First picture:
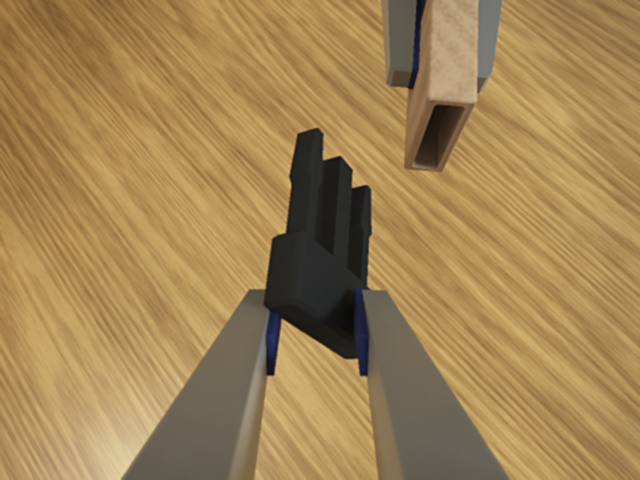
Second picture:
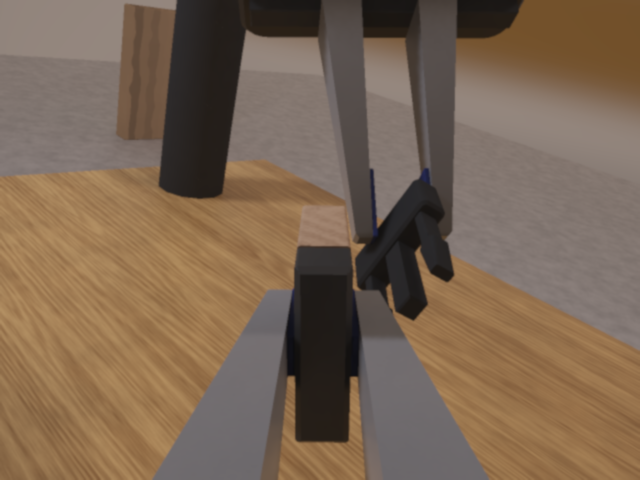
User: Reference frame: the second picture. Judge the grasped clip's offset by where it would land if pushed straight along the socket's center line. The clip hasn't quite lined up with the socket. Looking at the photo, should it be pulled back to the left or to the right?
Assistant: It should be pulled back to the left.
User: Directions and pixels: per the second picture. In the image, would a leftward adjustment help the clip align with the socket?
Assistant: Yes
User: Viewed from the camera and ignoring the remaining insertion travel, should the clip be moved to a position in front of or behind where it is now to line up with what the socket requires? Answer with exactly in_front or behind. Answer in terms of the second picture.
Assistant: in_front
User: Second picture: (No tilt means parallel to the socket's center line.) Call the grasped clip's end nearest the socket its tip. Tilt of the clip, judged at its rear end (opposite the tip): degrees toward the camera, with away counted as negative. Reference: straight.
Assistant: 11.2°
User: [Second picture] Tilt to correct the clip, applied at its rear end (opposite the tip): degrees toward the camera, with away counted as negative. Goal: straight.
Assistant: -11.2°
